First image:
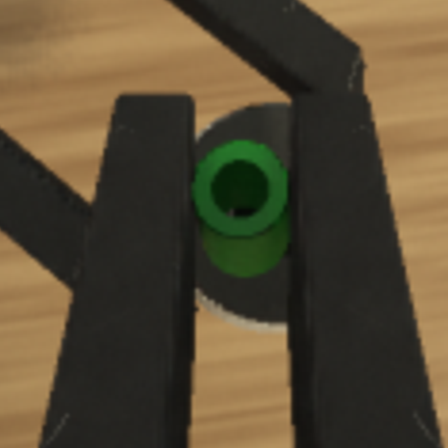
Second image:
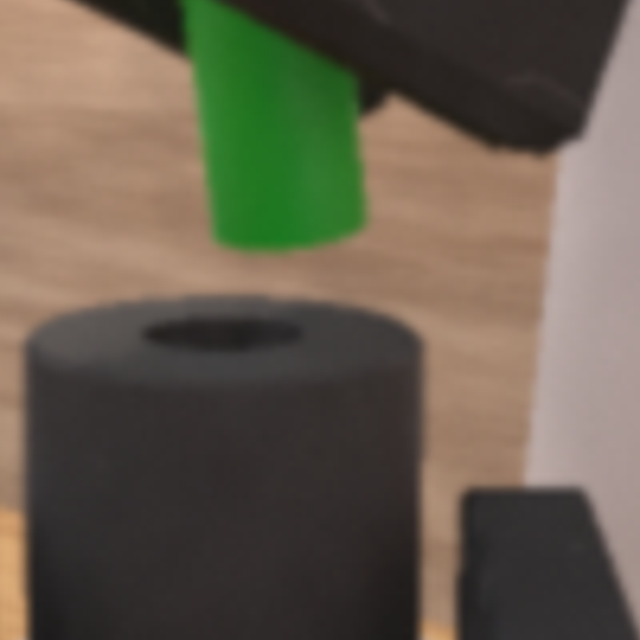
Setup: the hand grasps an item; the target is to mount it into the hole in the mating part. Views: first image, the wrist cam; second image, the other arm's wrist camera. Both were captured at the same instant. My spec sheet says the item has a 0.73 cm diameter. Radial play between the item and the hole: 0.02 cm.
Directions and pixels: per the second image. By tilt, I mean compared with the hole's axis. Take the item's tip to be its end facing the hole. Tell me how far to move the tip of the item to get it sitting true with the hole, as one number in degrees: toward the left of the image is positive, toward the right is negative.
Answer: 6.5°

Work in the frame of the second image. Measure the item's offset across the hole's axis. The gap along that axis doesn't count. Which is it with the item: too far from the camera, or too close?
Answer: Too close to the camera, 1 mm.

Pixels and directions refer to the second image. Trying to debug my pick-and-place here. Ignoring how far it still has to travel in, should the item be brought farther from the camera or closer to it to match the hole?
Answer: Farther

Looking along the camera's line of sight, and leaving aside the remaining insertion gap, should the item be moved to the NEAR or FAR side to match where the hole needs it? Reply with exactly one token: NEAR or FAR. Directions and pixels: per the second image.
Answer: FAR

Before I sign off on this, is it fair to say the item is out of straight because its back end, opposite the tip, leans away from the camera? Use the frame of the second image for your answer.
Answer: No

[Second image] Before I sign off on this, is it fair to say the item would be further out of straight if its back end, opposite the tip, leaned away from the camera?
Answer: No

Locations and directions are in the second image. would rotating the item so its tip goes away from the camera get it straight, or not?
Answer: no

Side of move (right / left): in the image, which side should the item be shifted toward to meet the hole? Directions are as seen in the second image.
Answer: Left
